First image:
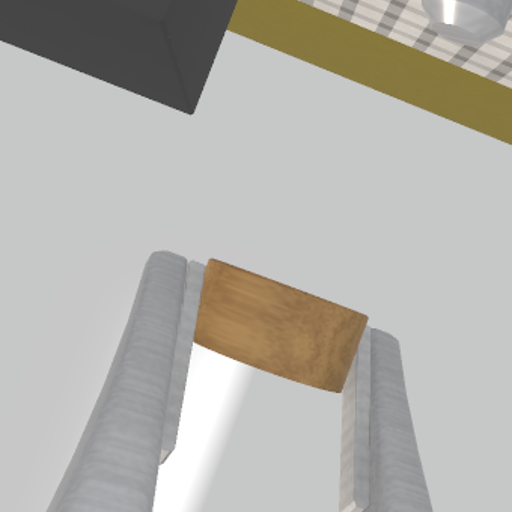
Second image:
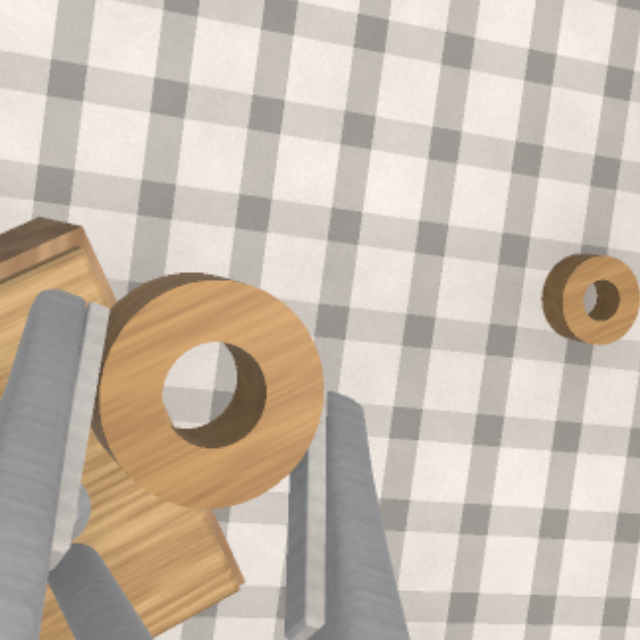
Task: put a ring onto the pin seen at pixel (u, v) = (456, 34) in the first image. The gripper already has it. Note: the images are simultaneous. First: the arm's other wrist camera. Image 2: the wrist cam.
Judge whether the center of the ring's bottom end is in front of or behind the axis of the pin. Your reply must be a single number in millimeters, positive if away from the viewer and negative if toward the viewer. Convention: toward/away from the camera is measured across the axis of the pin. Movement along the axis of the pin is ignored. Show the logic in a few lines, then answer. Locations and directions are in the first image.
The first image: leading end at (290,287), pin at (456,34)
The second image: leading end at (188,379), pin at (55,514)
Let g be the gap along the axis, d the offset away from the first image's camera, and s the offset to the right in the first image
s ≈ -8.1 mm
In the first image it looks 38.0 mm out along the axis: 0.95 g + 0.3 d + 0.01 s = 38.0
In the second image it looks -4.9 mm out along the axis: 0.28 g - 0.82 d - 0.5 s = -4.9
Solving: g = 33.1 mm, d = 22.2 mm
So: 22.2
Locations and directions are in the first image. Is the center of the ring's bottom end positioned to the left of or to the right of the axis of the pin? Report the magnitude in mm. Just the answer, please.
Left, 8.1 mm
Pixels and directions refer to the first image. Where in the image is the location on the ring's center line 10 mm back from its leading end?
(263,357)
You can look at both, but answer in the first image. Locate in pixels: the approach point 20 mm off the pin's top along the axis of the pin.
(394,200)
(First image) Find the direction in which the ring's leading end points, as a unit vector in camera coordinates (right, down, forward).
[0.35, -0.94, 0.06]
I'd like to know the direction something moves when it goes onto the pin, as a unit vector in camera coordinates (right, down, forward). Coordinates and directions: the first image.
[0.35, -0.94, 0.06]
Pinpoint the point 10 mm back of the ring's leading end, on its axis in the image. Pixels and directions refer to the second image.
(213,394)
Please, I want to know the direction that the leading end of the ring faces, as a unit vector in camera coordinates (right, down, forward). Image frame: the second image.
[-0.35, -0.10, 0.93]
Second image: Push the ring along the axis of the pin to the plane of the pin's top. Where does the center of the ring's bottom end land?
(127,341)
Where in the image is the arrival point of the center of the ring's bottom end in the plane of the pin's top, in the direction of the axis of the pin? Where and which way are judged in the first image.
(376,58)
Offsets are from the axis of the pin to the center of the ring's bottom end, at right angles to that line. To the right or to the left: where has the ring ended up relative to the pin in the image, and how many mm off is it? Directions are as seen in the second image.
To the right, 9.6 mm
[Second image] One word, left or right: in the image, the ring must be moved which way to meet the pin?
left
